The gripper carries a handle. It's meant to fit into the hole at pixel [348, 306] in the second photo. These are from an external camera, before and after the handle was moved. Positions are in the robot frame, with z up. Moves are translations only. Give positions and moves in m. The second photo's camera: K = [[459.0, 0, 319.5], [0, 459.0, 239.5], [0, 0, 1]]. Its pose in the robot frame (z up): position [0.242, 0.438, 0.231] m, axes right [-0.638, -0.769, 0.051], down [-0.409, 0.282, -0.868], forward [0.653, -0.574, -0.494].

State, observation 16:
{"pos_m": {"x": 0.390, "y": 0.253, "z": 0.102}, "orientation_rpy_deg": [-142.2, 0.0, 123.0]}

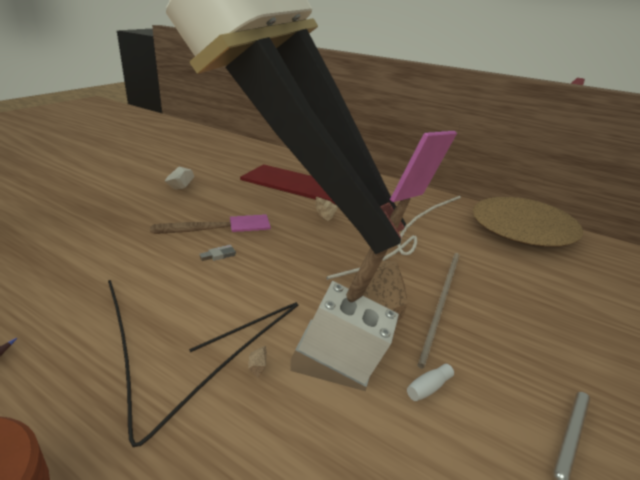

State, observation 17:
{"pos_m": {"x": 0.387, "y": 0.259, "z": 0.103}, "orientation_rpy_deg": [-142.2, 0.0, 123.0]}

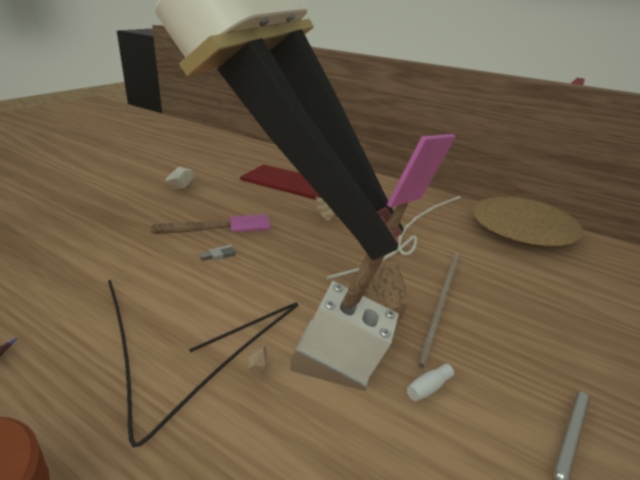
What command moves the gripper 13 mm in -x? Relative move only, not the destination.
{"x": -0.013, "y": 0.000, "z": 0.000}

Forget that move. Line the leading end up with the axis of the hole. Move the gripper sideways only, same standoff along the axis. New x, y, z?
{"x": 0.387, "y": 0.259, "z": 0.103}
